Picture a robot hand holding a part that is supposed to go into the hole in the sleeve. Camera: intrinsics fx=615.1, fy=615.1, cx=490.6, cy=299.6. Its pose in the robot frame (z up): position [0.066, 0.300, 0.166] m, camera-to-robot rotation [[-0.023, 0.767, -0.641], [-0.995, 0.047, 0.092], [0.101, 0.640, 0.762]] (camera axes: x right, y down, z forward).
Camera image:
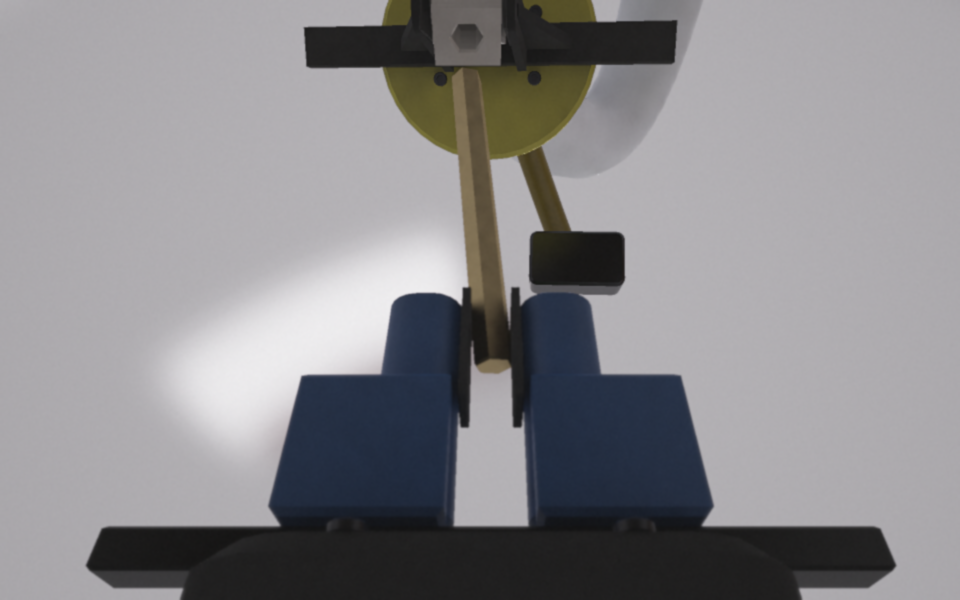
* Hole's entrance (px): (467,38)
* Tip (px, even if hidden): (466,78)
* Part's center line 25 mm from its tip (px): (473,149)
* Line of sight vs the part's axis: 38°
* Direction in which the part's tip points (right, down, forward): [-0.08, -0.84, 0.53]
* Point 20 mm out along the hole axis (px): (465,87)
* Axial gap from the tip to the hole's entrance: 9.8 mm
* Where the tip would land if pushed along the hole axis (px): (467,55)
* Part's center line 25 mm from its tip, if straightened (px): (464,146)

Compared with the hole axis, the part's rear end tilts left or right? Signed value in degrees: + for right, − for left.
5

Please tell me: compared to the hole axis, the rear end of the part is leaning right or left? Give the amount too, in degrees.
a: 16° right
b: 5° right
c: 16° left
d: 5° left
b

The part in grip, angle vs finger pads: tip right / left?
Left

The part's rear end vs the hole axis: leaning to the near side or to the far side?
Far side

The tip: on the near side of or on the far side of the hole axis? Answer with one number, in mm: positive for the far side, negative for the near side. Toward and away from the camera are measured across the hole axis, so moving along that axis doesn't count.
4.9

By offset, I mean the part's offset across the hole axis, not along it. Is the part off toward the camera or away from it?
away

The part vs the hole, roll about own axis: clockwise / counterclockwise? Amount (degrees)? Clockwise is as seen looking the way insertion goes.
16° clockwise

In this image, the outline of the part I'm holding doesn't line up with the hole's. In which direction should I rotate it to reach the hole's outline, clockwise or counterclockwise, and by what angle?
Counterclockwise, 16°.

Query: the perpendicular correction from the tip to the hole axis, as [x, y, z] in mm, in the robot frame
[0.5, -0.6, -4.8]

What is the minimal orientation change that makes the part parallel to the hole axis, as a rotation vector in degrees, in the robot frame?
[0, 3, 5]

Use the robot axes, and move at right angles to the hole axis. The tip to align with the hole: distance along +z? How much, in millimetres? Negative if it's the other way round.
-4.8
